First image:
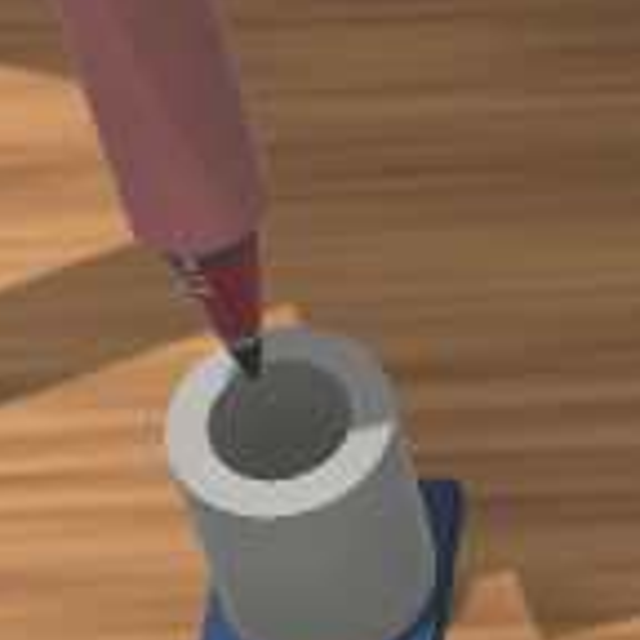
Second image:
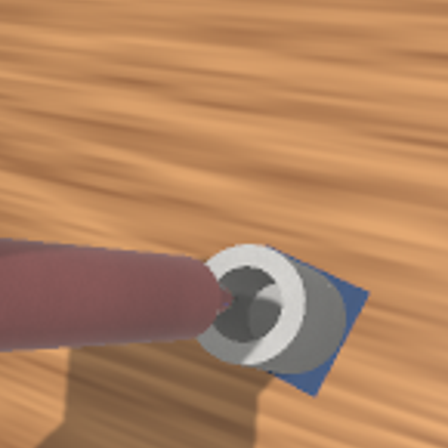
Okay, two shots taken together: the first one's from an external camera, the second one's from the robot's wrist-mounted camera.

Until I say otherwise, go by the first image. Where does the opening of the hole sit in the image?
(279, 420)
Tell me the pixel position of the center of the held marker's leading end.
(253, 374)
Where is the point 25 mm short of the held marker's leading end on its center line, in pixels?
(209, 235)
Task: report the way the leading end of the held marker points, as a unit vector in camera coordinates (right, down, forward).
[0.15, 0.65, 0.74]
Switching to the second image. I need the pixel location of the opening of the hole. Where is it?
(244, 304)
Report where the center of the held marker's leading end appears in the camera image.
(234, 298)
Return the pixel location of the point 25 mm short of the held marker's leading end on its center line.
(191, 297)
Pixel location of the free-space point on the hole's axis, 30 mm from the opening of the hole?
(196, 288)
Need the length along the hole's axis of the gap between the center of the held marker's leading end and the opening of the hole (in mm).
10.8
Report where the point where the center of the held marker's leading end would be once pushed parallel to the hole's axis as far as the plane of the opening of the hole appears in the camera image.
(249, 304)
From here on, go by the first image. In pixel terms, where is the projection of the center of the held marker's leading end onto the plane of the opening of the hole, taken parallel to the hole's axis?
(269, 423)
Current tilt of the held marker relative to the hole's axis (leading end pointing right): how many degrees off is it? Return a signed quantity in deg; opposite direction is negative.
0
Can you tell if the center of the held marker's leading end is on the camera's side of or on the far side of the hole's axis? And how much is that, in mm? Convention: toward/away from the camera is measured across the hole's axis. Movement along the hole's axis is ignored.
0.1 mm to the camera's side
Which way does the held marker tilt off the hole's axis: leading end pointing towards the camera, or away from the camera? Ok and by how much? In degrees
7° towards
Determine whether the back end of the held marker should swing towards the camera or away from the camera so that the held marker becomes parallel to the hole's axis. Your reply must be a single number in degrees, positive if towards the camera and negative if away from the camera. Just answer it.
+7
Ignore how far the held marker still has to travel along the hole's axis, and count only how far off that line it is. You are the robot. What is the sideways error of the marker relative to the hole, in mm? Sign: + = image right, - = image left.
-1.3 mm
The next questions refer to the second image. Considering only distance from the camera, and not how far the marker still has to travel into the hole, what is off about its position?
It is too close to the camera
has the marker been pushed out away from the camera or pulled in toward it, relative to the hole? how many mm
pulled in toward the camera, 1.3 mm
